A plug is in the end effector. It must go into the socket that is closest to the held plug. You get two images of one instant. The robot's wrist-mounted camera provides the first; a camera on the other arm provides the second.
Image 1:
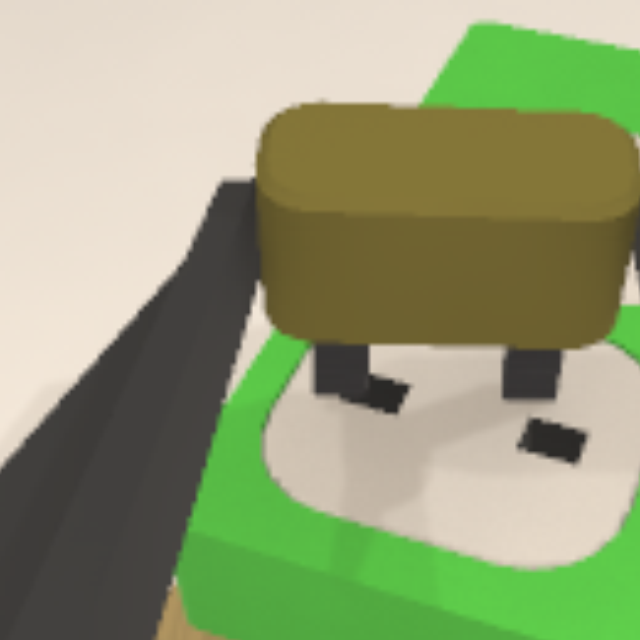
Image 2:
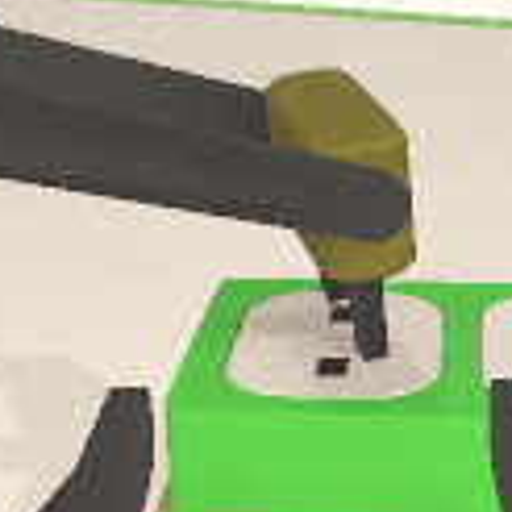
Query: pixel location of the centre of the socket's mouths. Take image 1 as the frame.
(462, 416)
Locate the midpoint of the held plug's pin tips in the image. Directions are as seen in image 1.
(435, 386)
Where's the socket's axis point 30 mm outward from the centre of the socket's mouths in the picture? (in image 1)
(458, 223)
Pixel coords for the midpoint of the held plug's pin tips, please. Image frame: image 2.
(353, 322)
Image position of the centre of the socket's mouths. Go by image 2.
(338, 339)
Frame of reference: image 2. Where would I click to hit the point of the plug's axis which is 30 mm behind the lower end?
(336, 157)
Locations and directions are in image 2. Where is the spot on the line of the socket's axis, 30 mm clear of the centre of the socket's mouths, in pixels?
(335, 166)
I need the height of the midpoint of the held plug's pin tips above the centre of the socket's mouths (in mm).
1.3 mm
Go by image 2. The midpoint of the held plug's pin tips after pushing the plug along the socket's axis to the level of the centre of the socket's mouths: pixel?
(353, 329)
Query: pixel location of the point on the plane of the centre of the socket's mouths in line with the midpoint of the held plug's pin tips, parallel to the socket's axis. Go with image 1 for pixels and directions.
(435, 393)
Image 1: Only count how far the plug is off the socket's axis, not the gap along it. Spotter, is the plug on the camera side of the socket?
No
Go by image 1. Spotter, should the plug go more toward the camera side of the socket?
Yes
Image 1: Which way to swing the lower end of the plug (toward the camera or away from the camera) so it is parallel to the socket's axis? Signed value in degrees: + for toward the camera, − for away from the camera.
+6
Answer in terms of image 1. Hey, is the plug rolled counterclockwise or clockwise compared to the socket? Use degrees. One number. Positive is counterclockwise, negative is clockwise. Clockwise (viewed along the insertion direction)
+21
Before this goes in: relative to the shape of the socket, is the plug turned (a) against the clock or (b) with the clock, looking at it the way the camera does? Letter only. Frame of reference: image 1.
a
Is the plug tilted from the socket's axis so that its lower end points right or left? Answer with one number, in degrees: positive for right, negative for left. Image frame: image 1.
-4
